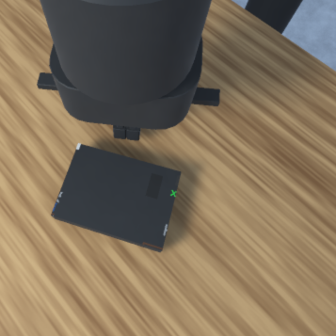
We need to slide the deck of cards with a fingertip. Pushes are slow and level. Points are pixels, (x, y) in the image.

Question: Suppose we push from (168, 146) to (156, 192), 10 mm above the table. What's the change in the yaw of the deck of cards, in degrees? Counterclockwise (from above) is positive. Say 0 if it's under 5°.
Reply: -24
